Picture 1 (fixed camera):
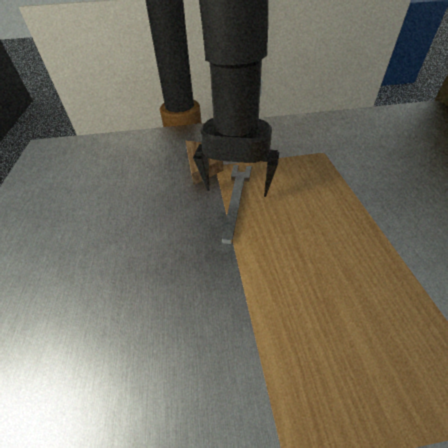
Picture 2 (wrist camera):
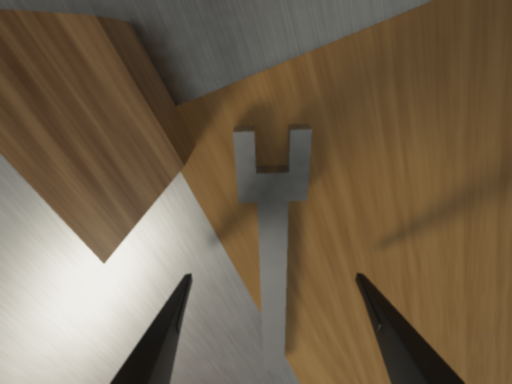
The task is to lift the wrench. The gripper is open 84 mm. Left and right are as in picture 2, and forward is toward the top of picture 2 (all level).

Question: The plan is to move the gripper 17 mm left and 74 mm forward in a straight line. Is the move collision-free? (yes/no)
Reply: no
